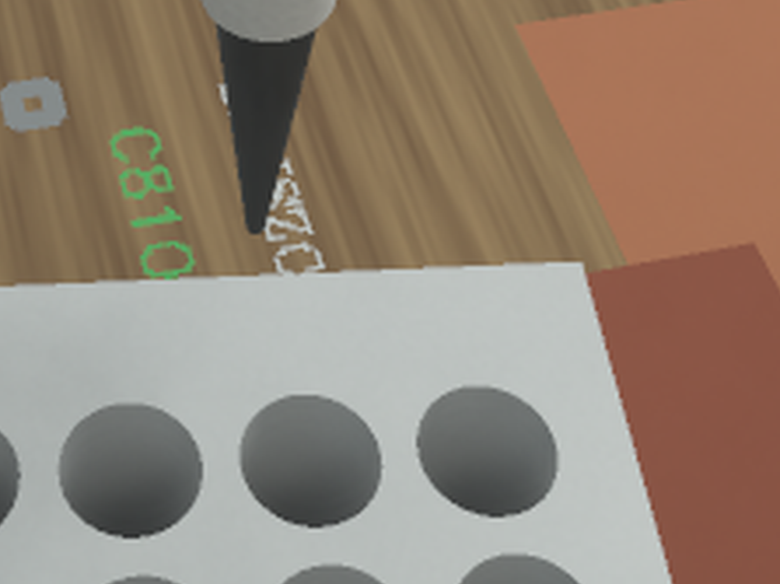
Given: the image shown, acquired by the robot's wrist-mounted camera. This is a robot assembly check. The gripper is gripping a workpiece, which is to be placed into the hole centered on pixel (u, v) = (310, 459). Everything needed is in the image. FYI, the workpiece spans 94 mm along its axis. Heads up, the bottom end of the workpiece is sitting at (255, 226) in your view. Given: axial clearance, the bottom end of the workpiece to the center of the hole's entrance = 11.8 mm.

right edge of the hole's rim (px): (381, 474)
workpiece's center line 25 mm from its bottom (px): (265, 44)
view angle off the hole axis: 29°
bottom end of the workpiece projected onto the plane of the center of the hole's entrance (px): (243, 302)
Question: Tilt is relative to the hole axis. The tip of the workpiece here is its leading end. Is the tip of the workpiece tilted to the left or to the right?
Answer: The tip is tilted to the right.
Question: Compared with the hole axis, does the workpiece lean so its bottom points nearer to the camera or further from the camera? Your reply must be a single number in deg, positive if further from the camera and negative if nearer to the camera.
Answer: 2
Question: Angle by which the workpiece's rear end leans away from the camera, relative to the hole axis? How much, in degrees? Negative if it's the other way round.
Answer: -2
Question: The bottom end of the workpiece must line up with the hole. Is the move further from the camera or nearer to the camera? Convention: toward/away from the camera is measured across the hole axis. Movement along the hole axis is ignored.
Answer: nearer
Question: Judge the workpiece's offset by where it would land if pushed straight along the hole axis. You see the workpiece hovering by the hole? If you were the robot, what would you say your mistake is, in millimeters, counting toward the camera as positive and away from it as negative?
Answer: -14 mm
